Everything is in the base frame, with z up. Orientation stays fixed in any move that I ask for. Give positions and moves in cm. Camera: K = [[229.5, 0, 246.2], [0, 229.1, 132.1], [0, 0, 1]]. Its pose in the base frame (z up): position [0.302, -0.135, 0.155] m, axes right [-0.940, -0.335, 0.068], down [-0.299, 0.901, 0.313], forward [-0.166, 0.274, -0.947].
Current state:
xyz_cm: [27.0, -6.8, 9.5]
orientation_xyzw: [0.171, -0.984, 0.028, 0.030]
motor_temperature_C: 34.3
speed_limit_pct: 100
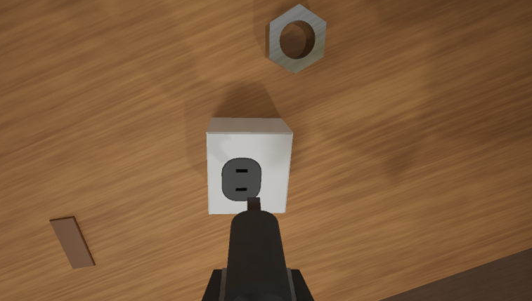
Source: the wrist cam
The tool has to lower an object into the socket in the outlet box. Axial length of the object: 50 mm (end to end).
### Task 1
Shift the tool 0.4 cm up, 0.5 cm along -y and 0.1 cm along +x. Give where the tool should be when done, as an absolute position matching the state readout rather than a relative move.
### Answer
[27.1, -7.3, 9.9]
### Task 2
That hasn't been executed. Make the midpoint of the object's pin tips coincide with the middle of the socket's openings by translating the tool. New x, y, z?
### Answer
[27.5, -6.7, 6.9]
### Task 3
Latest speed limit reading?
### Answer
100%
